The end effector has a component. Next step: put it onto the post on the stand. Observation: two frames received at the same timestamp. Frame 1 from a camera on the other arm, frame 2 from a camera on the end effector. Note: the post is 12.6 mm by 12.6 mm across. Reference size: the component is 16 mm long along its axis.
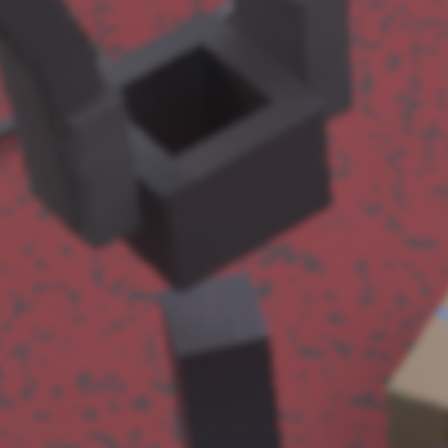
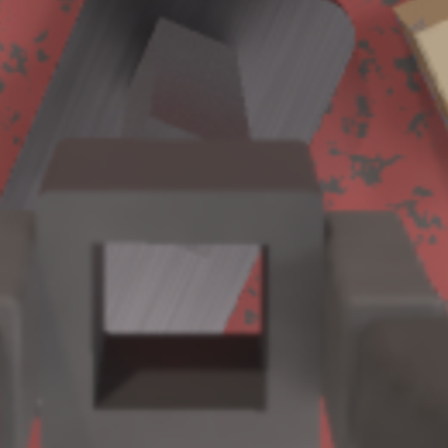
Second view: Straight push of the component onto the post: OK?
No. Twist the component 23.4° clockwise, as seen from its tail end. Then guide it straight on.
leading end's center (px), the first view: x=202, y=199
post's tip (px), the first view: x=213, y=312
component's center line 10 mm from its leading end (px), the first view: x=193, y=139
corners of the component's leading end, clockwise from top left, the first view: x=69, y=194, x=223, y=108, x=337, y=205, x=179, y=297
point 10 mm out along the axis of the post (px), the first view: x=205, y=257
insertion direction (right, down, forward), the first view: [0.05, 0.61, 0.79]
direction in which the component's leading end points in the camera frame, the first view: [0.06, 0.60, 0.80]
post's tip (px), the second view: x=179, y=188
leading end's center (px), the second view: x=182, y=259
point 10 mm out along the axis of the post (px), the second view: x=179, y=218
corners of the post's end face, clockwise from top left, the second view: x=150, y=116, x=254, y=160, x=209, y=259, x=105, y=216
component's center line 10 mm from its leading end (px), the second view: x=181, y=299
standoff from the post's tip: 20 mm
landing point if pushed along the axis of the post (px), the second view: x=183, y=193
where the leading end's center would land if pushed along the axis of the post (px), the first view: x=217, y=313
